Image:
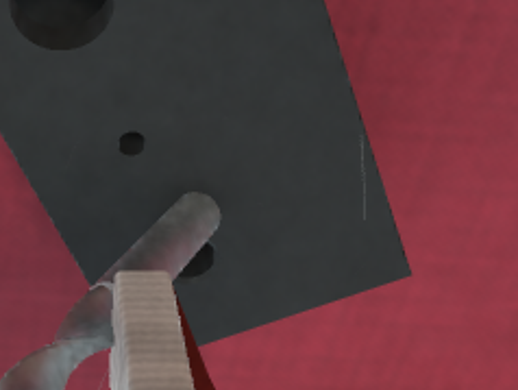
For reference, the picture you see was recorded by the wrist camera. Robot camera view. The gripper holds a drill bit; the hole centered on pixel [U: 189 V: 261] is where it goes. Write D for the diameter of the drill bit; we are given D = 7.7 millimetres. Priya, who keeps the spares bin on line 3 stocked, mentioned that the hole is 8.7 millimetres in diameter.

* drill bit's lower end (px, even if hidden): (198, 213)
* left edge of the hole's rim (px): (164, 265)
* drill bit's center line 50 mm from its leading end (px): (71, 351)
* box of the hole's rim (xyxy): [163, 240, 215, 280]
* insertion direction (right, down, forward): [0.00, -0.66, 0.75]
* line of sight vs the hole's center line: 40°
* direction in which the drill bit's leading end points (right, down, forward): [0.44, -0.40, 0.80]
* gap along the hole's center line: 1.7 mm
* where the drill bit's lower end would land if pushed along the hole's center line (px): (197, 207)
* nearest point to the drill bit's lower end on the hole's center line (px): (190, 267)
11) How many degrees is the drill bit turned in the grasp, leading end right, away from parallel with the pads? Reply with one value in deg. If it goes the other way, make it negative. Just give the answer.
26
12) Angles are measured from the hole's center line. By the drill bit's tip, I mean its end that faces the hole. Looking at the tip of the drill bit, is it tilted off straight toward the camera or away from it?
Away
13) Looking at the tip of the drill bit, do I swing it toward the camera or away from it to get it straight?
Toward
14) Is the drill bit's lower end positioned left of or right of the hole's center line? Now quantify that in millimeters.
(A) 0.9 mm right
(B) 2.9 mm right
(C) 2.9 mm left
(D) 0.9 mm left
B
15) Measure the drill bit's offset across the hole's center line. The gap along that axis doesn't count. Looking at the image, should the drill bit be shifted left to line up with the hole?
Yes
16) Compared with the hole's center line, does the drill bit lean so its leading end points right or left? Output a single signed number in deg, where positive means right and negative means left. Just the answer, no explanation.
22
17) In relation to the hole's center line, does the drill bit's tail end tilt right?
no
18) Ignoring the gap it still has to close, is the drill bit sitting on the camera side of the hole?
Yes
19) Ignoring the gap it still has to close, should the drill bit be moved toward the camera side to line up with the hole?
No
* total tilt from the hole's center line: 29°
